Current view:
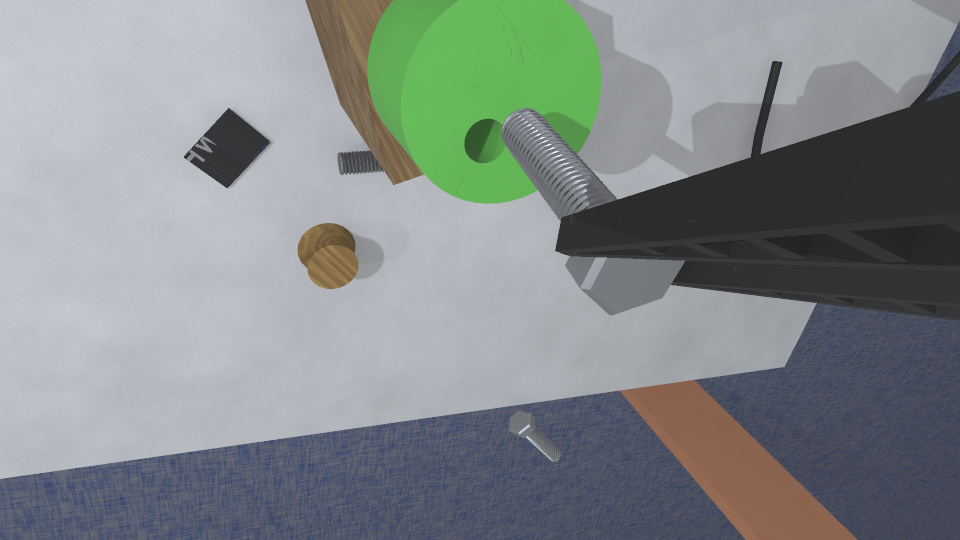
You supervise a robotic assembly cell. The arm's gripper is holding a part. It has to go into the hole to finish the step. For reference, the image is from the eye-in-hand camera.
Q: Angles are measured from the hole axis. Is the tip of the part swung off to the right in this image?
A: Yes.
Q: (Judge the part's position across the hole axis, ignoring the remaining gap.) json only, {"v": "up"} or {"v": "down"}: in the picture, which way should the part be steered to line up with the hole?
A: {"v": "down"}
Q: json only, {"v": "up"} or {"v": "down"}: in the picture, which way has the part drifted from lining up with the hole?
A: {"v": "up"}
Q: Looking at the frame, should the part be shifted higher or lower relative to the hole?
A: Lower
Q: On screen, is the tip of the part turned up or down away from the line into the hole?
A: up
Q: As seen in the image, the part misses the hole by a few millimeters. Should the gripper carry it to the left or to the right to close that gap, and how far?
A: To the left, 3 mm
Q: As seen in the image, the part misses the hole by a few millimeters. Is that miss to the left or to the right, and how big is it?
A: To the right, 3 mm
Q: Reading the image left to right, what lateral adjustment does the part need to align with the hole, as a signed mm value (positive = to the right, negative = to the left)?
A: -3 mm
